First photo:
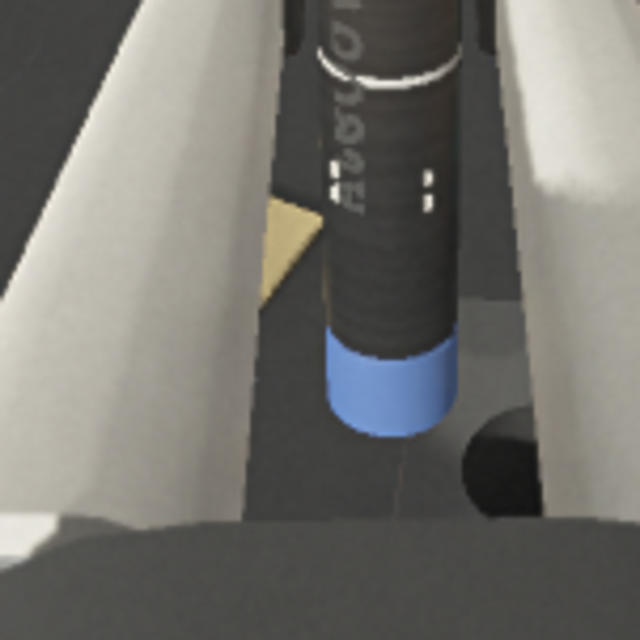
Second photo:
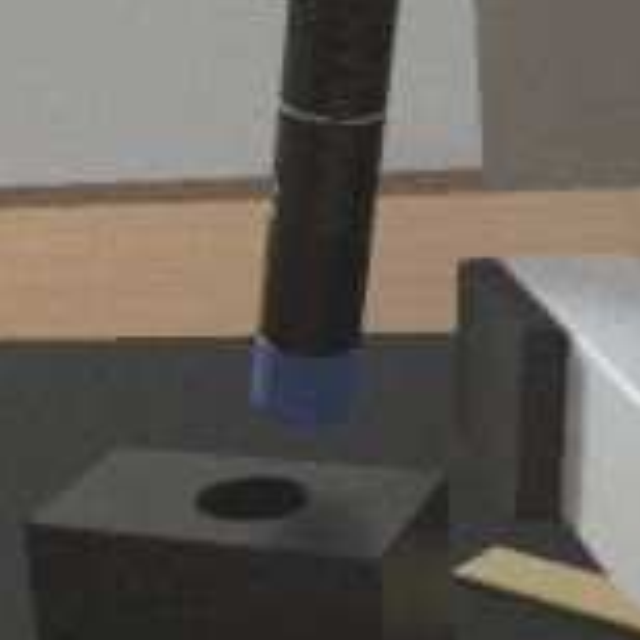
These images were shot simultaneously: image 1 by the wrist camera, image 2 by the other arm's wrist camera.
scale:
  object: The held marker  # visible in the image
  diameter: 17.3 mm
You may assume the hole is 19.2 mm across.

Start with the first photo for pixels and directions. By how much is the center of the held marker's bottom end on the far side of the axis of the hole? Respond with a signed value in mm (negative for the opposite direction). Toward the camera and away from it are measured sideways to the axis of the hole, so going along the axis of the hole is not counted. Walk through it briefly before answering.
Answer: The first photo: lower end at (392, 394), hole at (532, 466)
The second photo: lower end at (302, 405), hole at (252, 498)
Let g be the gap along the axis, d the offset away from the first photo's camera, and s the offset to the right in the first photo
s ≈ -17.2 mm
In the first photo it looks 10.6 mm out along the axis: 0.57 g + 0.82 d + 0.05 s = 10.6
In the second photo it looks 15.1 mm out along the axis: 0.93 g - 0.06 d - 0.37 s = 15.1
Solving: g = 9.9 mm, d = 7.1 mm
Answer: 7.1

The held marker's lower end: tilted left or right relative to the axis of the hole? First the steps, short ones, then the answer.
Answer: Lower end at (392, 394)
50 mm back along its center line: (390, 76)
If it were straight, that would be at (345, 127)
The difference has a component of 49.6 px right
At about 8.38 px/mm, that's 49.6 / 8.38 = 5.9 mm
Its rear end leans asin(5.9 / 50) = 7° that way, so its lower end points left
Answer: left

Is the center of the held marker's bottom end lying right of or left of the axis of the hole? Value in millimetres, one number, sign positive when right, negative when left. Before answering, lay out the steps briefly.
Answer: Lower end at (392, 394), hole at (532, 466)
Gap along the axis ≈ 9.9 mm
Pushed straight in, it lands at (400, 440)
Its miss has a component of 127.4 px left
Scale that way ≈ 7.4 px/mm
Offset = 127.4 / 7.4 = 17.2 mm
Answer: -17.2

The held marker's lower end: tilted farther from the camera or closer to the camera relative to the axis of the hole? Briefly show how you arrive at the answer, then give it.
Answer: If it were straight, the held marker would be seen about 37° from end-on
It's seen about 47° from end-on
Its rear end leans 47 - 37 = 10° farther from the camera, so its lower end points closer to the camera
Answer: closer

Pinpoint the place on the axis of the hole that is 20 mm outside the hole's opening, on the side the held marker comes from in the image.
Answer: (522, 371)

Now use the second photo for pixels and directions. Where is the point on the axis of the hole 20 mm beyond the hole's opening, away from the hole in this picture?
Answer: (242, 383)

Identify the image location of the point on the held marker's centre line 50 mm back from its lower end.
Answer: (330, 129)

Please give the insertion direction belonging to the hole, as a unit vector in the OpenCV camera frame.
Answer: [0.11, 0.97, 0.24]

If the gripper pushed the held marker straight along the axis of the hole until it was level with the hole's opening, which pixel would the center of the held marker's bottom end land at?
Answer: (306, 459)

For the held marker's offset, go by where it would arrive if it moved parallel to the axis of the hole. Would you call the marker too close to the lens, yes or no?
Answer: No

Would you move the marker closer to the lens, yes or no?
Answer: Yes
